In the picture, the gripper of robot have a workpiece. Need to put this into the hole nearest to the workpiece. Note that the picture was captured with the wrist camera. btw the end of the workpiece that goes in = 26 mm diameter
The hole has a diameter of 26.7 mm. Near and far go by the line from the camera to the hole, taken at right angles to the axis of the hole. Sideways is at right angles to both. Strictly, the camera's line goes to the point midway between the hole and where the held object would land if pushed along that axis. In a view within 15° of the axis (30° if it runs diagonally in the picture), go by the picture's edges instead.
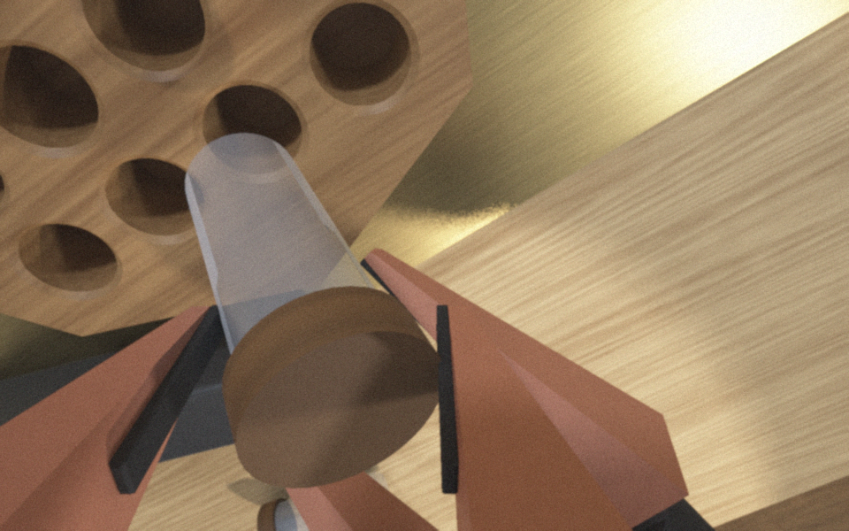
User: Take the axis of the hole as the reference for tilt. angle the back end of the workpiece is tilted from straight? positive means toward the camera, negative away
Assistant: +7°
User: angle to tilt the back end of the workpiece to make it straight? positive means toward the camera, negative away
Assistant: -7°
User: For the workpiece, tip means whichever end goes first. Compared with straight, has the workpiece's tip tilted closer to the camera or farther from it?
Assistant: Farther from the camera.
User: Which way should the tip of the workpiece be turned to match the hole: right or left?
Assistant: Right
